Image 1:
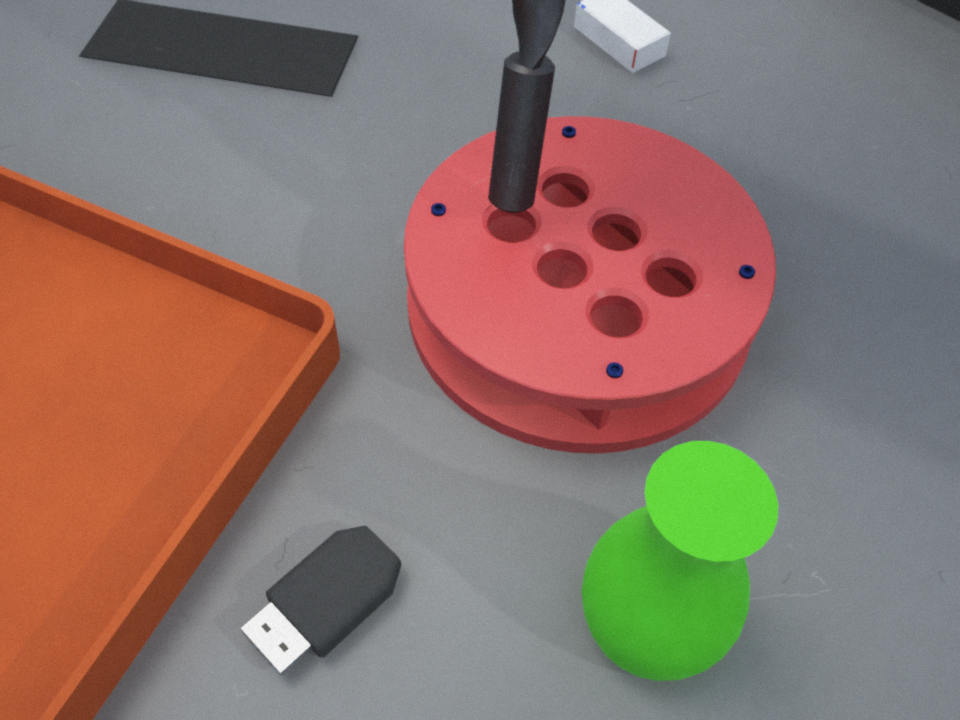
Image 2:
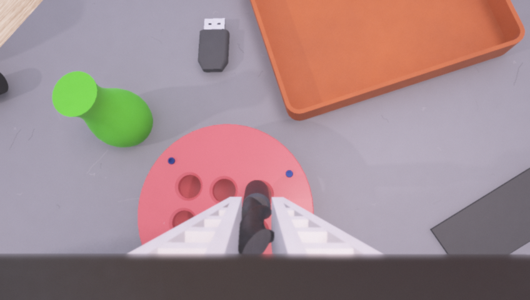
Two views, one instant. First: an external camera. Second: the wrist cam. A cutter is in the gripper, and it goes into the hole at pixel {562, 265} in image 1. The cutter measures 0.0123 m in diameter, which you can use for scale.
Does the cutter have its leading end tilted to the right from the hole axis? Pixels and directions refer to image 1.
No

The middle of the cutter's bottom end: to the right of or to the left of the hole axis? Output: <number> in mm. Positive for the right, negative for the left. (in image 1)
-15.3

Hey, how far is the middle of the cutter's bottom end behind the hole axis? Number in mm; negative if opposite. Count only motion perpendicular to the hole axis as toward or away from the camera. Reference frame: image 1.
+12.5

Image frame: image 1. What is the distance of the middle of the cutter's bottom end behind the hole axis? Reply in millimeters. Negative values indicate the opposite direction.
+12.5

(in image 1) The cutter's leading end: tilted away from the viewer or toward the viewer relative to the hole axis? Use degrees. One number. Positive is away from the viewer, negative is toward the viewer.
-16.1

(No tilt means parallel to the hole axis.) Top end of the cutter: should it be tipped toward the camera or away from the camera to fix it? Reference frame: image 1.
toward

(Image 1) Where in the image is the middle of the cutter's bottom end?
(510, 203)

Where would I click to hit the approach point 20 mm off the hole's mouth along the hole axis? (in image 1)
(570, 212)

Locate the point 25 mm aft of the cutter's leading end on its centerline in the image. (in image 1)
(522, 115)

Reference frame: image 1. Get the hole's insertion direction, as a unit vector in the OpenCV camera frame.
[-0.02, 0.56, 0.83]

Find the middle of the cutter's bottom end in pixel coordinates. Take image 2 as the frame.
(256, 191)

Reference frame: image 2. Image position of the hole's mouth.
(223, 190)

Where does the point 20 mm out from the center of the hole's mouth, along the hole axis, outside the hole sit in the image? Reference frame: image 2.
(214, 187)

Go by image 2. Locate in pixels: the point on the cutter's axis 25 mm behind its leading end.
(256, 200)

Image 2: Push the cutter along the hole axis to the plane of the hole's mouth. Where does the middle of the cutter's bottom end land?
(258, 192)

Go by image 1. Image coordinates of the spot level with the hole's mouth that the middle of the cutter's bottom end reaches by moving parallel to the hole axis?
(509, 223)
